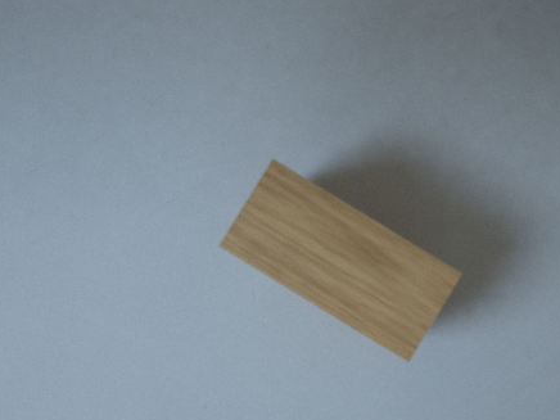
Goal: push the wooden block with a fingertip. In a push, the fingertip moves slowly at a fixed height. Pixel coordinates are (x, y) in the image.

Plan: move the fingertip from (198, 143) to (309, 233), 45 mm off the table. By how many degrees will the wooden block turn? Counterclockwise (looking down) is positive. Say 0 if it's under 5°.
0

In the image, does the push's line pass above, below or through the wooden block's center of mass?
Through it

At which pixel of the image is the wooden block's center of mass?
(340, 262)

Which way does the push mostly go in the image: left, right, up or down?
right
